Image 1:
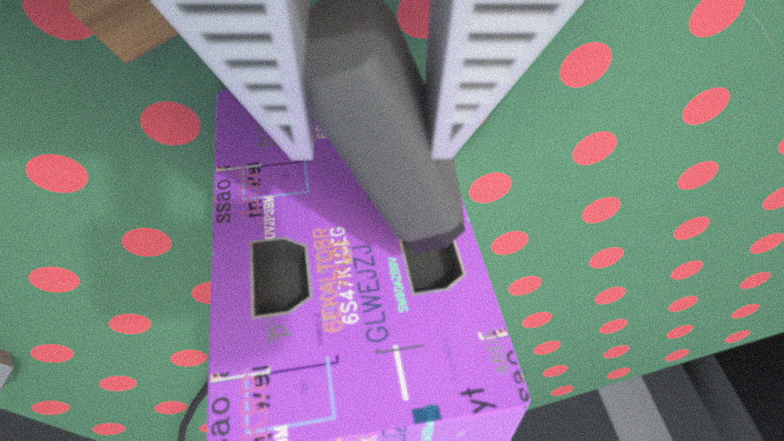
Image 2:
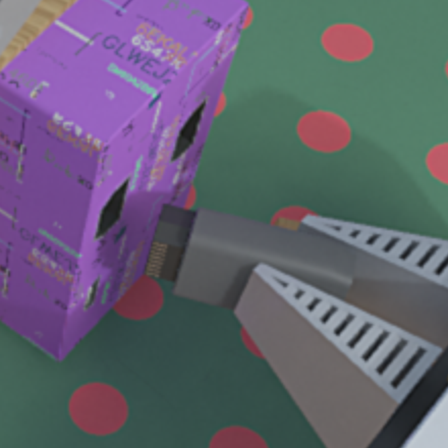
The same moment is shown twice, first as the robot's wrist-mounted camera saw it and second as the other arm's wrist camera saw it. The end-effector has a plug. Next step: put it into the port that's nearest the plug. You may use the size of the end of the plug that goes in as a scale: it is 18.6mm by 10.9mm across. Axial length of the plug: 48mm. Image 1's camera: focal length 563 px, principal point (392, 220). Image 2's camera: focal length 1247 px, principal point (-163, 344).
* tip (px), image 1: (437, 211)
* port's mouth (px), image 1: (430, 253)
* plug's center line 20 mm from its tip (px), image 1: (404, 152)
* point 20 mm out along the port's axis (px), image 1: (437, 194)
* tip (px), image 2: (151, 242)
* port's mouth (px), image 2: (111, 211)
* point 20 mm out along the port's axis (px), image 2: (174, 253)
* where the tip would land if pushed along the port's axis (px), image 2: (109, 214)
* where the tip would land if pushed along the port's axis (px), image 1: (432, 250)
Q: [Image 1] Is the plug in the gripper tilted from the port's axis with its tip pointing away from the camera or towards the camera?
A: away
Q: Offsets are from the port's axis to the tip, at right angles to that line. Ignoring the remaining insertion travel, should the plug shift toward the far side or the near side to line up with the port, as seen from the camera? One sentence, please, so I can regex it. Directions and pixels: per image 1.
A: It should shift toward the near side.
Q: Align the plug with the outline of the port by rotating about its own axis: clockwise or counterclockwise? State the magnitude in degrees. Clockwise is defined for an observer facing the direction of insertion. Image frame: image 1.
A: 8.4 degrees counterclockwise
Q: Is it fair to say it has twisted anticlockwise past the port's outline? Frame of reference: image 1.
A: No
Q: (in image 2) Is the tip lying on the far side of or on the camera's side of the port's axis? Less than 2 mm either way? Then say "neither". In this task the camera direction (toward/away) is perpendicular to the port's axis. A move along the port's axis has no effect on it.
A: neither
